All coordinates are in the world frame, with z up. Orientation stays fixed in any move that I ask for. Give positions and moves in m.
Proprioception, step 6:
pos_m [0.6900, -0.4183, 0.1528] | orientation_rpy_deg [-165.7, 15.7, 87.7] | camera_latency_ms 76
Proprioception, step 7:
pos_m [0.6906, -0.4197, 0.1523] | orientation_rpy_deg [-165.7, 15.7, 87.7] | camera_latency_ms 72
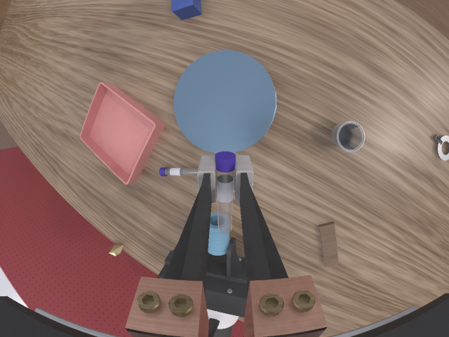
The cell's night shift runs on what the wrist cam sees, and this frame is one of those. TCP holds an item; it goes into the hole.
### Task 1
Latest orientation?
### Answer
[-165.7, 15.7, 87.7]

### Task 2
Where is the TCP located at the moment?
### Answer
[0.6906, -0.4197, 0.1523]
